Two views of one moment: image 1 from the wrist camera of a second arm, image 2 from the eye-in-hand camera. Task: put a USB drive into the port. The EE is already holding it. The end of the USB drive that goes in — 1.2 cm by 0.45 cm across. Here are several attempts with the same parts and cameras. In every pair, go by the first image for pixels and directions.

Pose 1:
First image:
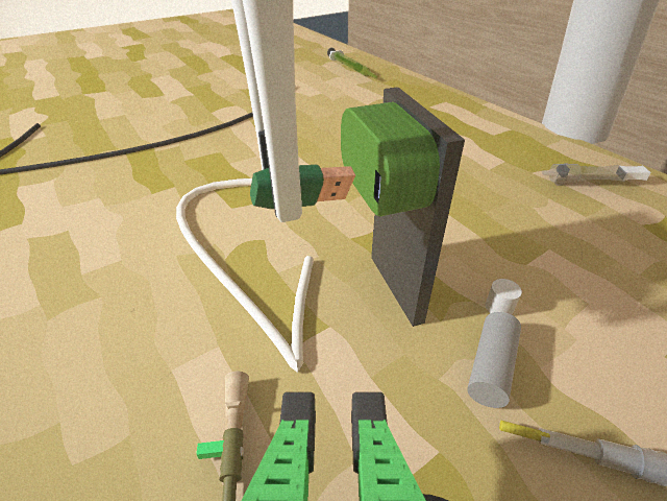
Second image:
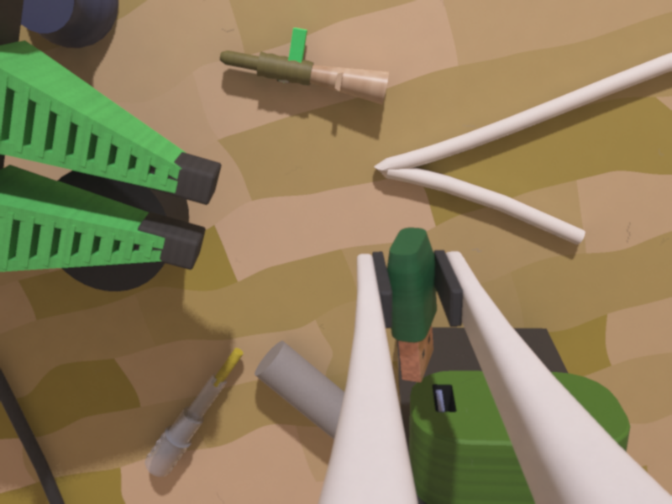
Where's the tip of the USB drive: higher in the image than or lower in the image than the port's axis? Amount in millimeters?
Higher, 3.3 mm

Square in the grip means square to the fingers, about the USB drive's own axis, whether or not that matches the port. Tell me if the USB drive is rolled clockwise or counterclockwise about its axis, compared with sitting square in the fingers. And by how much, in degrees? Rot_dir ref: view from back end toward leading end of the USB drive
Clockwise, 21 degrees

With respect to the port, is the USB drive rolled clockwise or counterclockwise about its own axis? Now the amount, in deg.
Clockwise, 17 degrees

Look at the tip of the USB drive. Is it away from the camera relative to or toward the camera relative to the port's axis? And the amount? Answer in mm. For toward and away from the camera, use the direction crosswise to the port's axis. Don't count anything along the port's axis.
Toward, 10.8 mm
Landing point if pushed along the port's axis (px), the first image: [386, 176]

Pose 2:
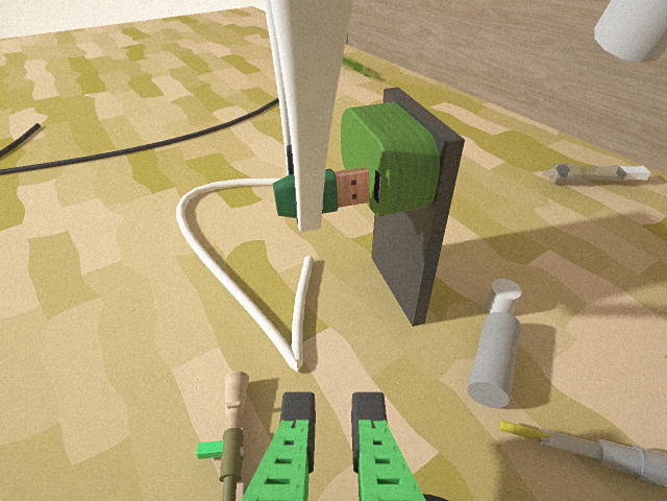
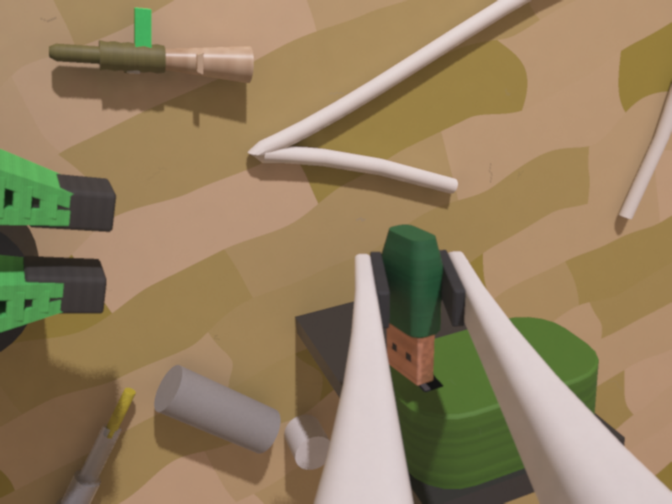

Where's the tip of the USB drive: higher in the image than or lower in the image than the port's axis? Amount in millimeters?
Higher, 1.5 mm

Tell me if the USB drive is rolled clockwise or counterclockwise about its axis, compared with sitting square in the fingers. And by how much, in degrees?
Counterclockwise, 30 degrees

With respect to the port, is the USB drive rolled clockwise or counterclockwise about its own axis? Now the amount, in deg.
Counterclockwise, 10 degrees

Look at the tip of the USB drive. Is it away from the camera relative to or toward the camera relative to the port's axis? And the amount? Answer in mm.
Toward, 8.0 mm
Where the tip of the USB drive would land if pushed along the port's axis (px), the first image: [384, 181]

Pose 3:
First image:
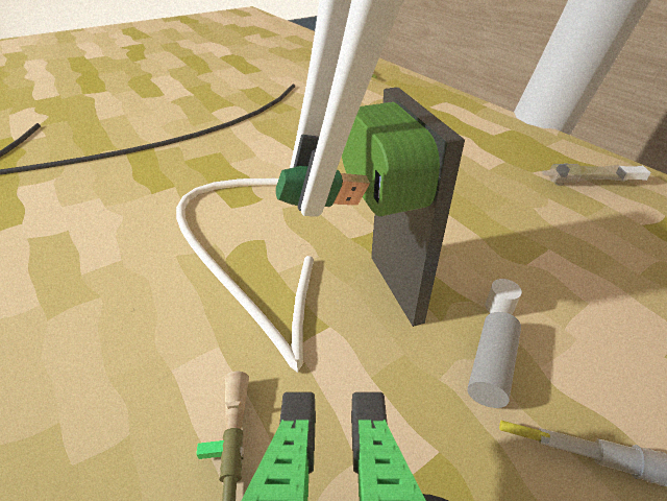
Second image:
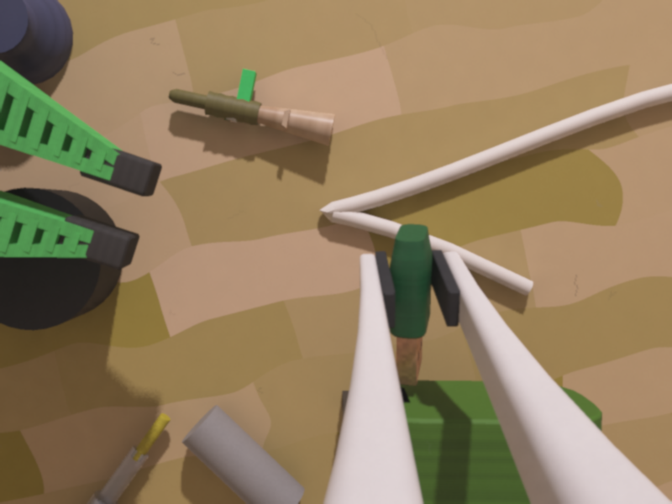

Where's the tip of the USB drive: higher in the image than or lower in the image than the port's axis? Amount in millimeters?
Lower, 0.3 mm

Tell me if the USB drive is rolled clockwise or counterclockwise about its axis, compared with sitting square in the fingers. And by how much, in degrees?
Clockwise, 13 degrees

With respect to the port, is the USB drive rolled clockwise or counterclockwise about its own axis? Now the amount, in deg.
Clockwise, 13 degrees

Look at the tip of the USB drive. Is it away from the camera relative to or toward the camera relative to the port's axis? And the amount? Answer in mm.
Away, 4.2 mm
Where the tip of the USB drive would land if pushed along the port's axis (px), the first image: [373, 188]

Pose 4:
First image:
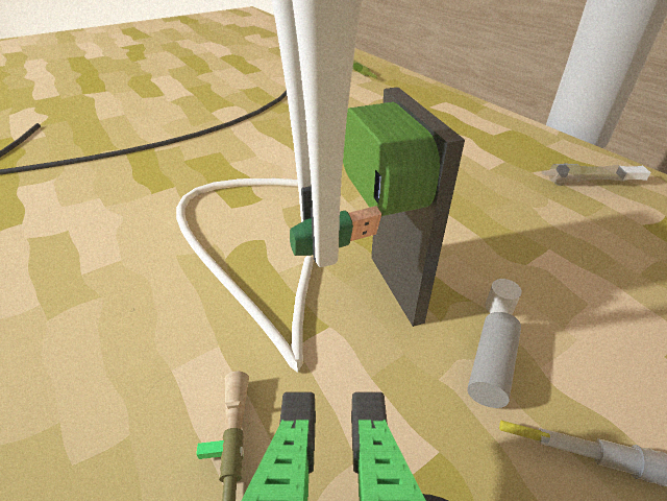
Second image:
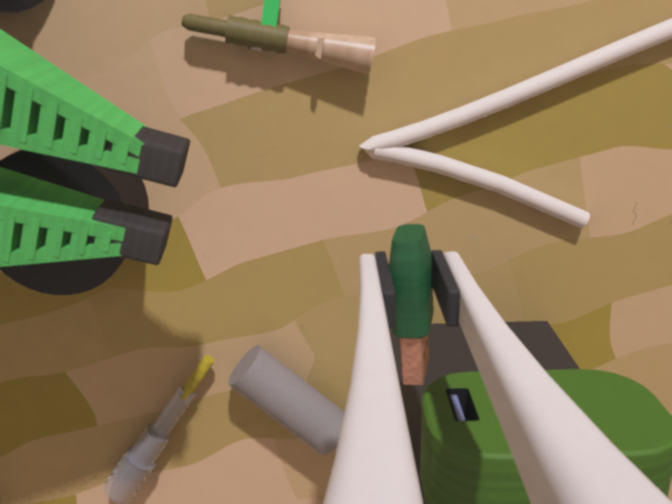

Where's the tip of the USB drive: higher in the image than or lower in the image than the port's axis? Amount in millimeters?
Lower, 12.2 mm

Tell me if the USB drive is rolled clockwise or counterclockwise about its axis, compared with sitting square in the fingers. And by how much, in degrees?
Clockwise, 14 degrees

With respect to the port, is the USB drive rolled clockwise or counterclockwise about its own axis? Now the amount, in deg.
Clockwise, 14 degrees

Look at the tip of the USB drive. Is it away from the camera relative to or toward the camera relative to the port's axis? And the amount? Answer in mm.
Toward, 1.8 mm
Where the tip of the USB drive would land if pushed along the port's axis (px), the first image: [384, 218]

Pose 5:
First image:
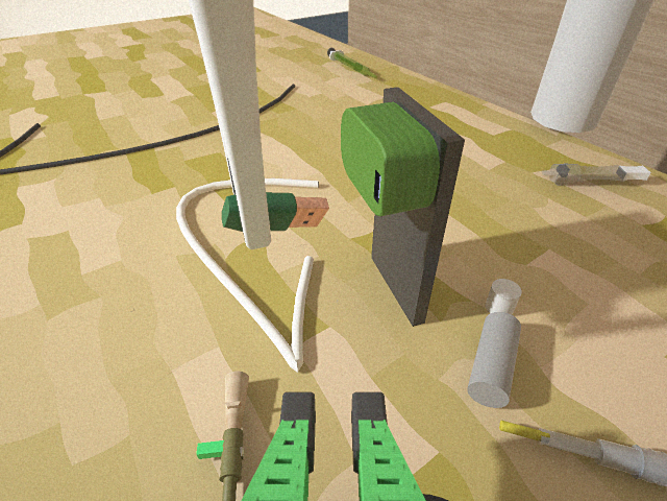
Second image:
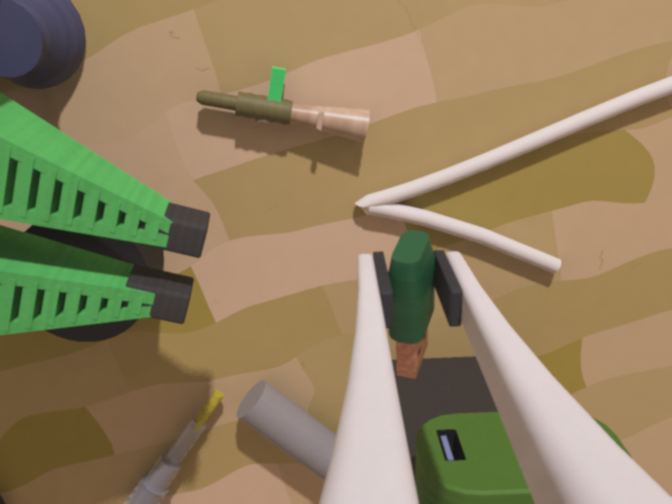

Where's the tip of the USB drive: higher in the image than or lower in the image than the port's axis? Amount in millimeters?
Lower, 5.3 mm

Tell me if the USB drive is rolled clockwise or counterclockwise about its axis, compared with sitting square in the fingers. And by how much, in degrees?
Clockwise, 21 degrees

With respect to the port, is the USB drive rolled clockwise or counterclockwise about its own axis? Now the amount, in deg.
Clockwise, 23 degrees

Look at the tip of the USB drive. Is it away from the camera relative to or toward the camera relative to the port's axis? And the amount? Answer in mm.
Toward, 8.6 mm
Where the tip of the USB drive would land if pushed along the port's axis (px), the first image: [388, 199]
